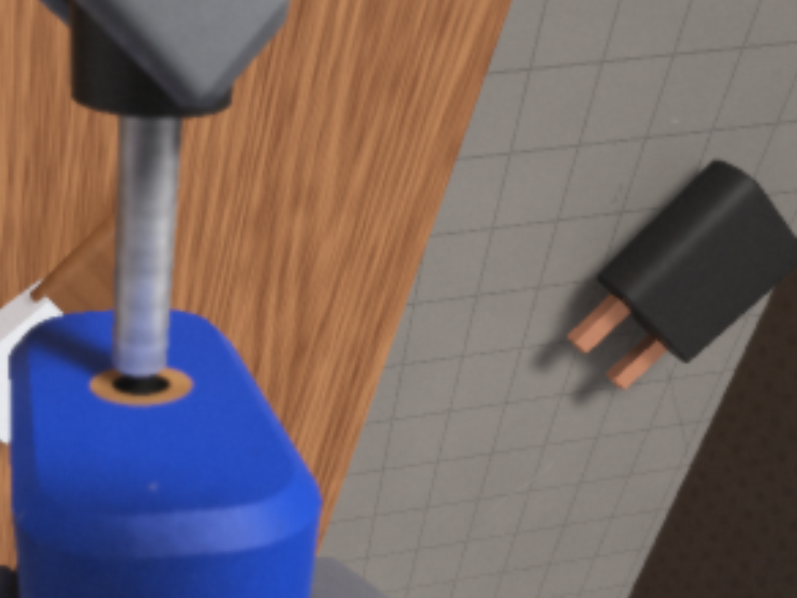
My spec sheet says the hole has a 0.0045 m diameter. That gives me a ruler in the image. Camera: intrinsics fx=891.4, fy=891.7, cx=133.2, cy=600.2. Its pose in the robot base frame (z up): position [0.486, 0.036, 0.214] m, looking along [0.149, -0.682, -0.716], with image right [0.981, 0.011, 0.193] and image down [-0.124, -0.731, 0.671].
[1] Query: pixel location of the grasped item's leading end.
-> [138, 369]
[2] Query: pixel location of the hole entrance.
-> [141, 384]
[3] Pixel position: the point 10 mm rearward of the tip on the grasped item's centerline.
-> [144, 232]
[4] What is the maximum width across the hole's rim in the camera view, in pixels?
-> 60 px
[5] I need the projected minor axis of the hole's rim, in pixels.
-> 23 px
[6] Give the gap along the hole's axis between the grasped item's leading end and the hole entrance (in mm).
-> 1.2 mm
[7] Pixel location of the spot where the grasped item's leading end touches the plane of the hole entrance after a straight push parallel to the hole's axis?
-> [138, 384]
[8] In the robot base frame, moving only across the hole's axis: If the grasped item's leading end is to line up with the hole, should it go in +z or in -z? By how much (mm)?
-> 0.0 mm
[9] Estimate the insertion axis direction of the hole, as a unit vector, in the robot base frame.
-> [0.00, -0.99, 0.13]
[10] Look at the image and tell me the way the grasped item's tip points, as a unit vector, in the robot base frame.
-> [-0.03, -1.00, 0.01]
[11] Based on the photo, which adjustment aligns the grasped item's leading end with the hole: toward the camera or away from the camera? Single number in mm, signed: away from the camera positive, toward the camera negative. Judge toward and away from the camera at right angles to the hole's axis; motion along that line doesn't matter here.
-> 0.0
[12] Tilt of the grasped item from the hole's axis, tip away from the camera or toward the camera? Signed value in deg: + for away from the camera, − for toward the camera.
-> 7
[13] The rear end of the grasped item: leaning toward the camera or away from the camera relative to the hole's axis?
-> Toward
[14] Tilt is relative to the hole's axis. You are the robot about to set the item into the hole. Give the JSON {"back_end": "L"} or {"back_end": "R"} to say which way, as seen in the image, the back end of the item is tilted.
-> {"back_end": "R"}
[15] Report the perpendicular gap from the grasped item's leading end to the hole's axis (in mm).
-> 0.2 mm
